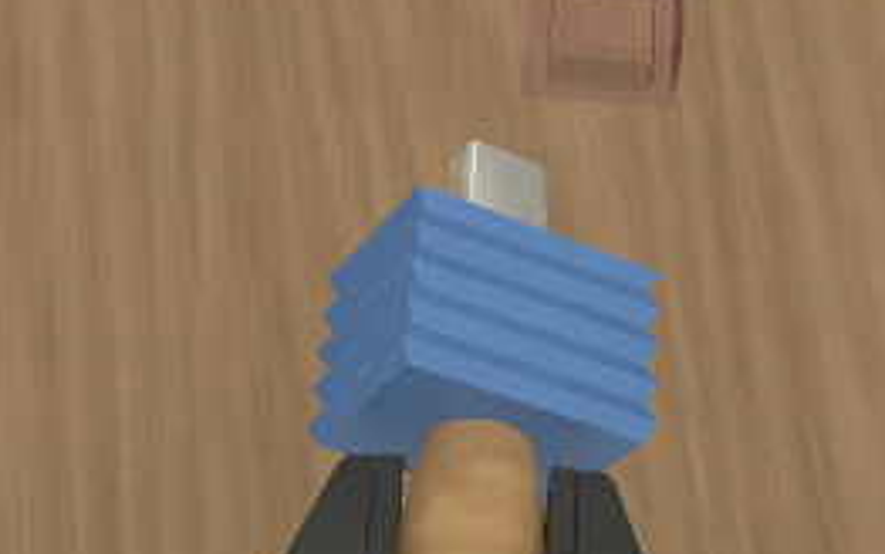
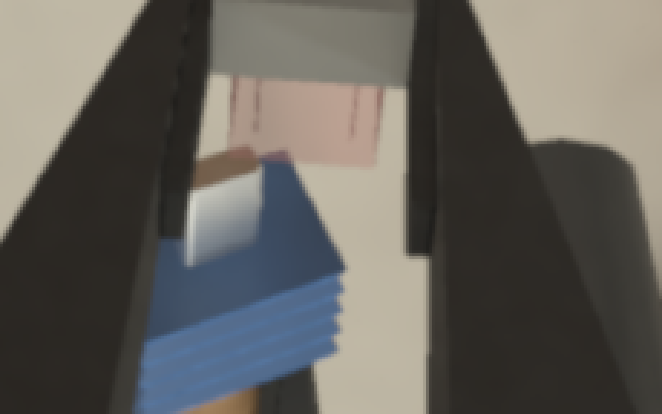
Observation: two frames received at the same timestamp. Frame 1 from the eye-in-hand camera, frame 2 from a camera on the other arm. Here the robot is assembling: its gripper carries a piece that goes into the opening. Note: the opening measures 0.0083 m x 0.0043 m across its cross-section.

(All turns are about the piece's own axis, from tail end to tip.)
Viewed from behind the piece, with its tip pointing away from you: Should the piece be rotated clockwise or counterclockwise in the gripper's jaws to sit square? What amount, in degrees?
27° counterclockwise
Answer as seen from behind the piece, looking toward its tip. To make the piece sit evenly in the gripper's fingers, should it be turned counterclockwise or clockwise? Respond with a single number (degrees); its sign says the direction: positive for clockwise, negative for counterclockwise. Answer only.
-27
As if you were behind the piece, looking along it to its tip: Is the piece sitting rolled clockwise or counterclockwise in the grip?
Clockwise
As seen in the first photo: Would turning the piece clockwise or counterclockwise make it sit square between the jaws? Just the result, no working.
Counterclockwise
